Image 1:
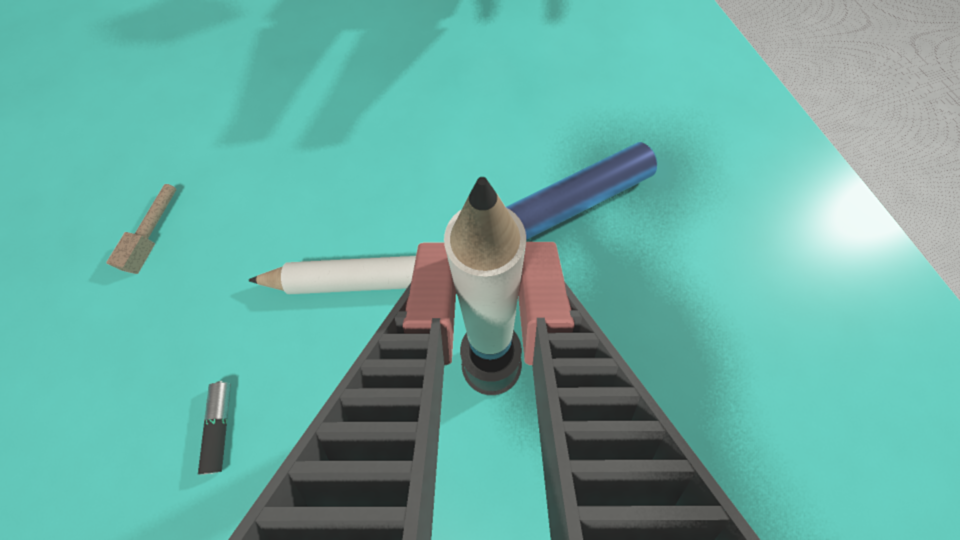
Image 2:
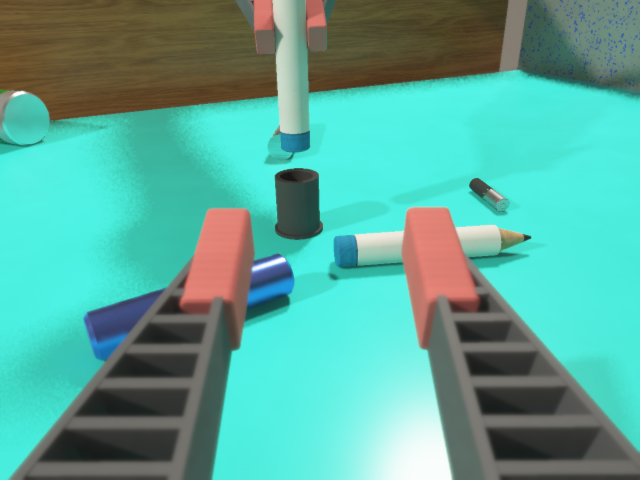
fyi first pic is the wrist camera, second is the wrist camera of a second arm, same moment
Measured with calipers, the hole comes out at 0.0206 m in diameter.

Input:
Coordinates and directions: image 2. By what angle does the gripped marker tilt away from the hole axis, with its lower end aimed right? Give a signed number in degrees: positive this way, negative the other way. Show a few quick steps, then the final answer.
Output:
Lower end at (295, 148)
50 mm back along its center line: (292, 65)
If it were straight, that would be at (292, 65)
The difference has a component of 0.0 px right
At about 1.71 px/mm, that's 0.0 / 1.71 = 0.0 mm
Its top leans asin(0.0 / 50) = 0° that way
Answer: 0
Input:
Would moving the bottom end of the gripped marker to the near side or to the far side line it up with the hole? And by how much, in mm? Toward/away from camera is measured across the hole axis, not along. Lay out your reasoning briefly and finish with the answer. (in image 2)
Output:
Lower end at (295, 148), hole at (296, 175)
Gap along the axis ≈ 18.2 mm
Pushed straight in, it lands at (296, 176)
Its miss has a component of 0.7 px to the near side
Scale that way ≈ 0.53 px/mm
Offset = 0.7 / 0.53 = 1.3 mm
Answer: Far side, 1.3 mm
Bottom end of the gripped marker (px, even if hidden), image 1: (490, 338)
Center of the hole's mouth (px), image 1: (490, 350)
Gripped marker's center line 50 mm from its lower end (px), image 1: (488, 302)
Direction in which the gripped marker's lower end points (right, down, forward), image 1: [0.03, 0.38, 0.93]
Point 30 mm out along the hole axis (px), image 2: (294, 129)
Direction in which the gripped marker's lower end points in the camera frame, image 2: [0.02, 0.89, 0.45]
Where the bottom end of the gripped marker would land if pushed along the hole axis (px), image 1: (490, 347)
